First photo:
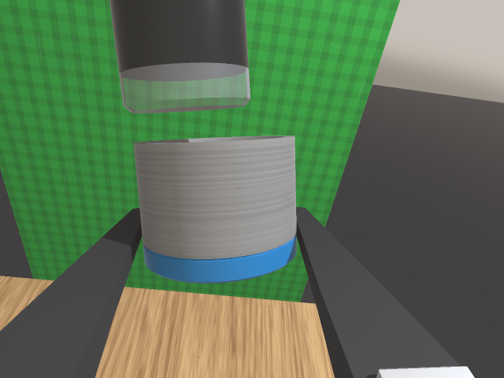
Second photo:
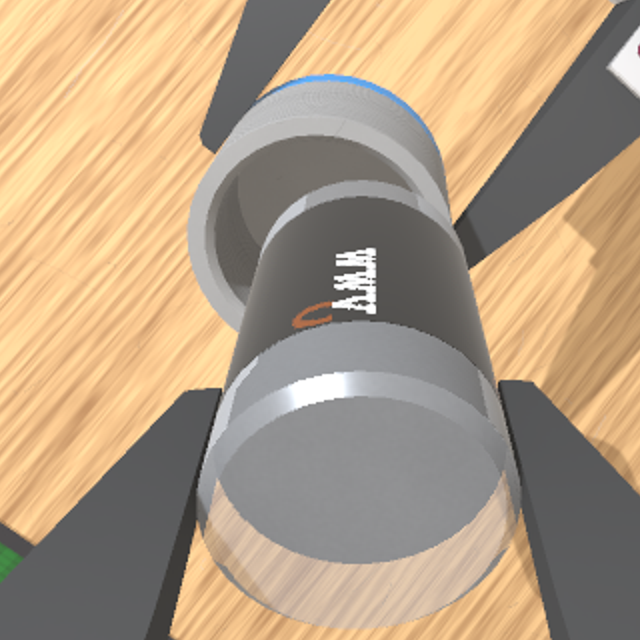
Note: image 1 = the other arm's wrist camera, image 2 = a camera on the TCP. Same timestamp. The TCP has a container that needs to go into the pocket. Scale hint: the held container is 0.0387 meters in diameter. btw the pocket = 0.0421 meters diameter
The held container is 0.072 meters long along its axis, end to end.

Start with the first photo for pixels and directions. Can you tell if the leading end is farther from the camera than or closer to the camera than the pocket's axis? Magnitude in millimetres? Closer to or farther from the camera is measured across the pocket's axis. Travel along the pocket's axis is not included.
Closer, 3.5 mm
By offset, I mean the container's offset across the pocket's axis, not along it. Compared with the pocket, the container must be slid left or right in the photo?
Right
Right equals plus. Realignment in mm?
7.9 mm
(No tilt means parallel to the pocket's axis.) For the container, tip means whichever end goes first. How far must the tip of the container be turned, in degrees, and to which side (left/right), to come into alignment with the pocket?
2 degrees, left
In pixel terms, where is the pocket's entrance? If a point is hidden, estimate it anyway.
(215, 139)
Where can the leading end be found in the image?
(189, 109)
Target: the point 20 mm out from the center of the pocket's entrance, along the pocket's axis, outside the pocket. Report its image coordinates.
(212, 76)
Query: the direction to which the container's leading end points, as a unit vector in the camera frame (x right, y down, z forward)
[0.06, 0.98, 0.19]
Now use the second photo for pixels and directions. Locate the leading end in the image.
(364, 276)
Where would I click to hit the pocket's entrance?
(322, 248)
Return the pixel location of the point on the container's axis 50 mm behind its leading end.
(363, 419)
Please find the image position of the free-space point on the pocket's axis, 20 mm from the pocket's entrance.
(313, 291)
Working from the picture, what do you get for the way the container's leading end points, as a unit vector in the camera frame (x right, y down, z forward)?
[-0.11, -0.47, 0.88]
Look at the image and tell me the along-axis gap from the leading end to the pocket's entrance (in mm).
9.6 mm
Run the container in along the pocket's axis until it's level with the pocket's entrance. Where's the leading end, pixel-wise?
(366, 256)
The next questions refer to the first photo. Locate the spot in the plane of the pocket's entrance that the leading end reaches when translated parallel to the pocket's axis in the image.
(191, 140)
